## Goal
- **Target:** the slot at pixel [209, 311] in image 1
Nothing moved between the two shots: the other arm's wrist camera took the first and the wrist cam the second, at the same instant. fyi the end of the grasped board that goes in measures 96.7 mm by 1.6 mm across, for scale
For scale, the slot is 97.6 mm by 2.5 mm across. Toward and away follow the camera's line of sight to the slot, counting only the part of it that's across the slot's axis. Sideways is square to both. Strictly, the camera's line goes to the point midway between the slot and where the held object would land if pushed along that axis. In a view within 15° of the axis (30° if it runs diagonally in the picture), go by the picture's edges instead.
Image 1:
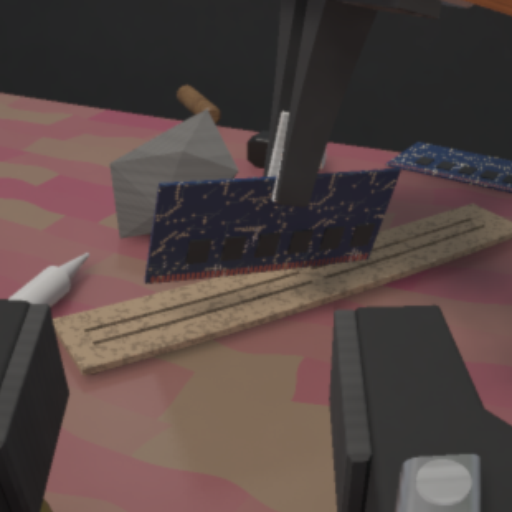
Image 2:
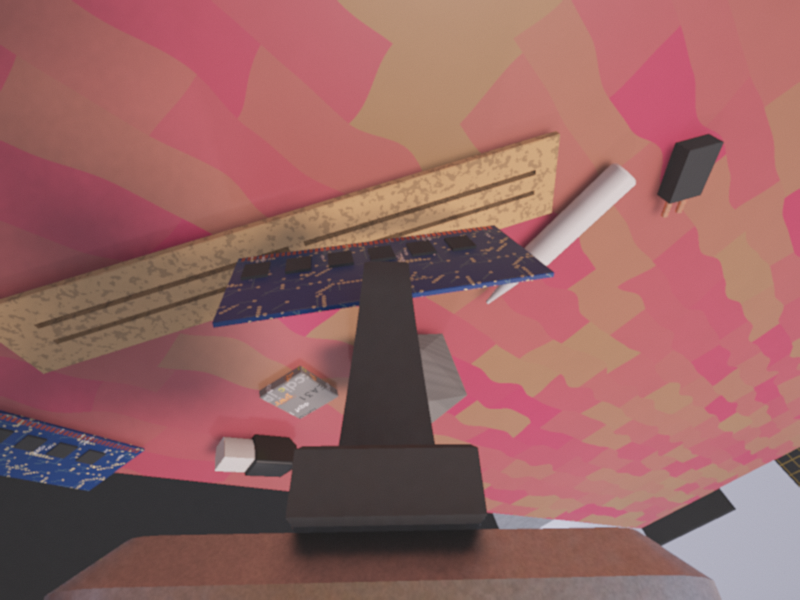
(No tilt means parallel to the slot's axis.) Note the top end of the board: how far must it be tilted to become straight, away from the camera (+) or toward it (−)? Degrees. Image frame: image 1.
15.3°
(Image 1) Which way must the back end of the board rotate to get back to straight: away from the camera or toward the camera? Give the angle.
Away from the camera, 15.3°
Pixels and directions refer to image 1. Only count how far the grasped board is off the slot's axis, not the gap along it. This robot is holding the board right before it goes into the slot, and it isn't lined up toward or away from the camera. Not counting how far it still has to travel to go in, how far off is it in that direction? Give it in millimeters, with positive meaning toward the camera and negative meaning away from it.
-11.8 mm
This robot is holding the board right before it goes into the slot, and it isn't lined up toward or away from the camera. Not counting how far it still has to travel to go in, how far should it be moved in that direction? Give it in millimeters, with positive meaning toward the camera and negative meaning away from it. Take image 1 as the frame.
+11.8 mm
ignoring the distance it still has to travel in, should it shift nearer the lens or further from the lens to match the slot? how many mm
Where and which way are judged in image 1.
nearer the lens, 11.8 mm
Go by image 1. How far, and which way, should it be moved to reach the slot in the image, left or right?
21.0 mm left
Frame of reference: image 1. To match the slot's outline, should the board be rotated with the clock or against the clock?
against
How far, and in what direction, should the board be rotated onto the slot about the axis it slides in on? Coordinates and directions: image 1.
9.5 degrees counterclockwise
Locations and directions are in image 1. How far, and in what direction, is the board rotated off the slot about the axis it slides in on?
9.5 degrees clockwise
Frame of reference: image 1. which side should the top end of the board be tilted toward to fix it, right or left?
left
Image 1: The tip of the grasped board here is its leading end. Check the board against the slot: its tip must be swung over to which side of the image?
Right
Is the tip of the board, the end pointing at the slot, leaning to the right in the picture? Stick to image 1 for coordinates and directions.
No
